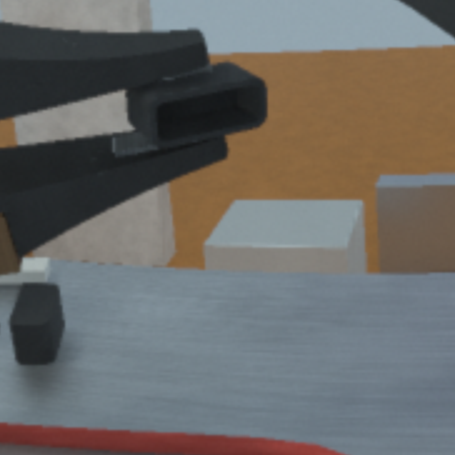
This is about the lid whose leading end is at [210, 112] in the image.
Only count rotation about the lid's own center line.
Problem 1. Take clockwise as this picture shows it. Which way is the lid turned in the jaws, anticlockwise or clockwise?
clockwise
